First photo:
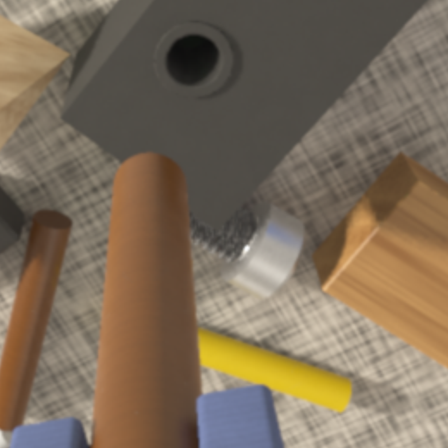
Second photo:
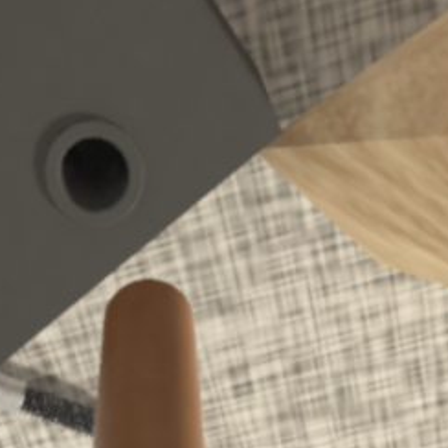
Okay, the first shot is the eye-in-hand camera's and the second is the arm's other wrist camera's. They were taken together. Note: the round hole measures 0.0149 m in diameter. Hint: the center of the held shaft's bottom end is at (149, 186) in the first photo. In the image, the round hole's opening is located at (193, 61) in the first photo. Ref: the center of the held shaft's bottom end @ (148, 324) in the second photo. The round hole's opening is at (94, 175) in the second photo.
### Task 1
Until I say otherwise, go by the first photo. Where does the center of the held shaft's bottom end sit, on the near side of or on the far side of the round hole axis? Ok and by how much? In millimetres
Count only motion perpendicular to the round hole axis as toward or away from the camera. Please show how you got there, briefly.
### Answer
The first photo: tip at (149, 186), round hole at (193, 61)
The second photo: tip at (148, 324), round hole at (94, 175)
Let g be the gap along the axis, d the offset away from the first photo's camera, and s the offset to the right in the first photo
s ≈ -11.8 mm
In the first photo it looks 23.5 mm out along the axis: 0.29 g + 0.95 d + 0.07 s = 23.5
In the second photo it looks 19.6 mm out along the axis: 0.26 g - 0.97 d + 0.01 s = 19.6
Solving: g = 80.1 mm, d = 1.1 mm
=> 1.1 mm to the far side
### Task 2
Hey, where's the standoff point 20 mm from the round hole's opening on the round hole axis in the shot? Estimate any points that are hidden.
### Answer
(196, 84)
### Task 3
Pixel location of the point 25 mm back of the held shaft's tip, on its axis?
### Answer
(149, 245)
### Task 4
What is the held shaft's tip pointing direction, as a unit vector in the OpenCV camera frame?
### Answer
[0.08, -0.36, 0.93]
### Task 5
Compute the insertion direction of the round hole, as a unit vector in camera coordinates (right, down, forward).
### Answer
[0.08, -0.36, 0.93]
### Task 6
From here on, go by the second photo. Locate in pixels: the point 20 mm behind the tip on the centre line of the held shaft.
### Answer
(148, 379)
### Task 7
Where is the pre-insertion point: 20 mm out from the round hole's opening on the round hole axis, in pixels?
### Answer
(90, 203)
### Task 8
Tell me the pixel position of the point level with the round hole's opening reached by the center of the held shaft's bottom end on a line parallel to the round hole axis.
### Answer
(148, 180)
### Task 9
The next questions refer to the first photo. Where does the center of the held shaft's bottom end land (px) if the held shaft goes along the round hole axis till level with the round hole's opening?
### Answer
(150, 67)
